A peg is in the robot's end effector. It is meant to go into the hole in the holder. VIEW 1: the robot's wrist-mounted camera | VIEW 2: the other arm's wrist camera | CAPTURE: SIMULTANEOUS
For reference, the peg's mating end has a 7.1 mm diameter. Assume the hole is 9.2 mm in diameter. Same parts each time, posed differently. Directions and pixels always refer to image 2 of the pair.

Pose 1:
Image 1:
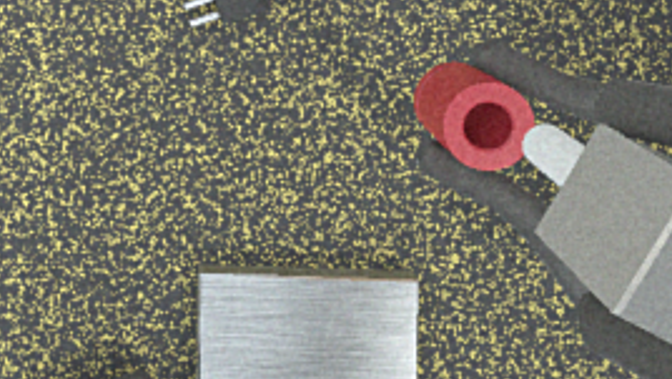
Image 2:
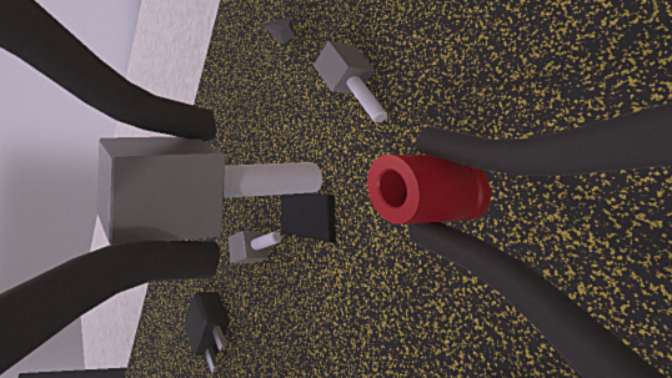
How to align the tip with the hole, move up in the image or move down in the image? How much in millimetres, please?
Down, 3 mm

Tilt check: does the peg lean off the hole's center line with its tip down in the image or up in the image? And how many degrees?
Up, 2°

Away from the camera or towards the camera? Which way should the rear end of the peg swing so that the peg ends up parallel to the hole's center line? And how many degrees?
0°

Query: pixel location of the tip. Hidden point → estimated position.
(314, 176)

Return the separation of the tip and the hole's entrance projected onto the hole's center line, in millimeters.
23 mm

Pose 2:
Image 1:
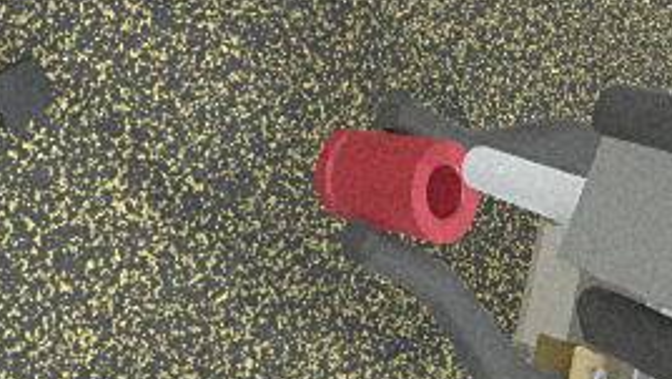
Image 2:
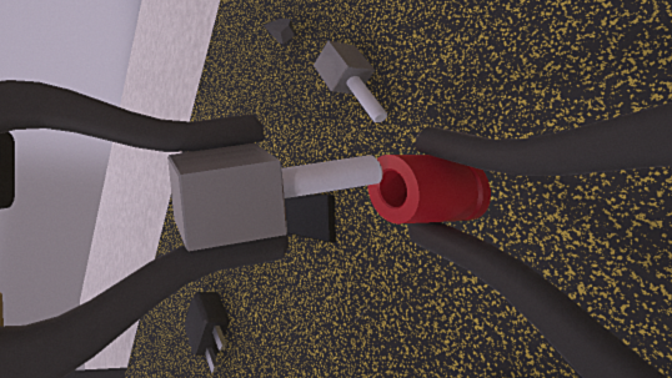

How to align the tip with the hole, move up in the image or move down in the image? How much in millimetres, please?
Down, 5 mm

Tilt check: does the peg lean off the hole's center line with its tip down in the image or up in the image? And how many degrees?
Up, 8°

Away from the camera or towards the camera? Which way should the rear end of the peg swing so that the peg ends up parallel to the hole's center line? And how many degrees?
Towards, 11°

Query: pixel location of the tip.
(375, 168)

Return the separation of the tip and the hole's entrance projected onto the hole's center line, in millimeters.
5 mm

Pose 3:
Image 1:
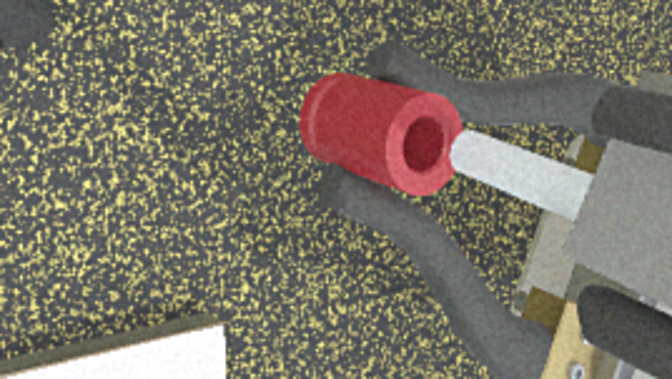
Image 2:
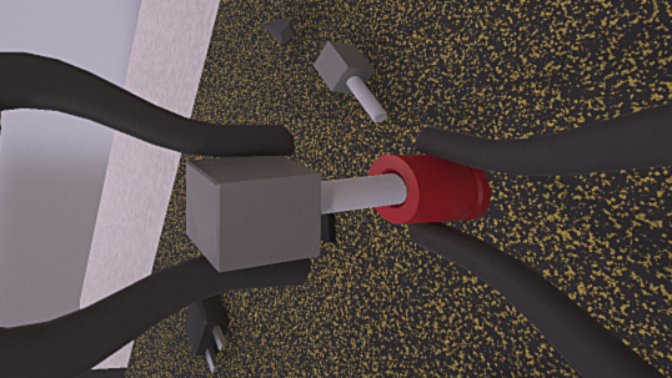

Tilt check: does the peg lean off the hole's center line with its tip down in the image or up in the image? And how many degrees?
Up, 4°

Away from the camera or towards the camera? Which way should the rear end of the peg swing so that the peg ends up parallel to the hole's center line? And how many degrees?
0°

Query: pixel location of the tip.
(397, 188)

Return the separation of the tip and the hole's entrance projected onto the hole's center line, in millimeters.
3 mm

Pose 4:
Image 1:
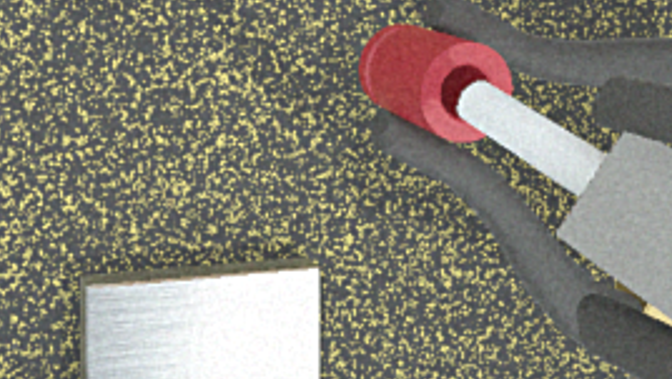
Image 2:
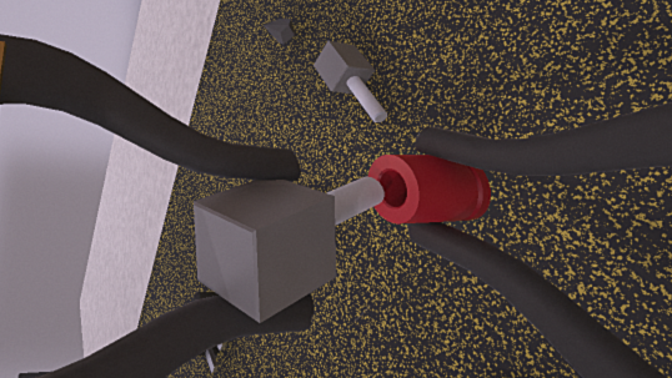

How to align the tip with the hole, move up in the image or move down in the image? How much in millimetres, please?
0 mm

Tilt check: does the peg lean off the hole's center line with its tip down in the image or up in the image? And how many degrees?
Up, 14°

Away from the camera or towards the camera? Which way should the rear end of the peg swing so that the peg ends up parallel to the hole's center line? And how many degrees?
Away, 16°

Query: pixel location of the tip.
(372, 189)

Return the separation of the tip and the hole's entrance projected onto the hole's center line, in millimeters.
4 mm
